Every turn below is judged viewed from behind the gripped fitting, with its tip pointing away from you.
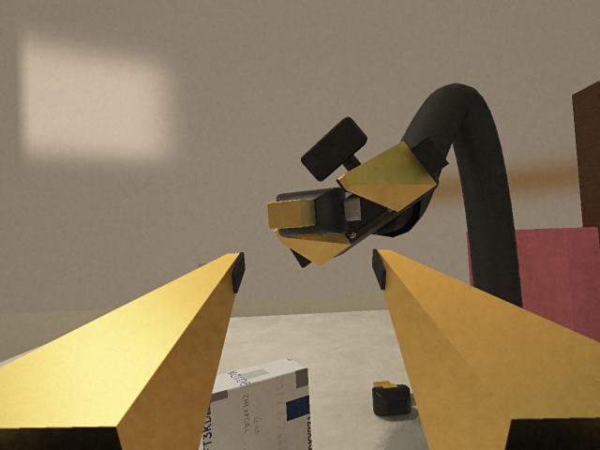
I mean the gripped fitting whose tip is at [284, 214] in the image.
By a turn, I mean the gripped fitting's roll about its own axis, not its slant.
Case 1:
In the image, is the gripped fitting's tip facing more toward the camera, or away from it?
toward

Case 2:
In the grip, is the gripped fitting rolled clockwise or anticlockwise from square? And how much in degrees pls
31 degrees anticlockwise

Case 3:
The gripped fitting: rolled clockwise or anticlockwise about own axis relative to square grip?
anticlockwise
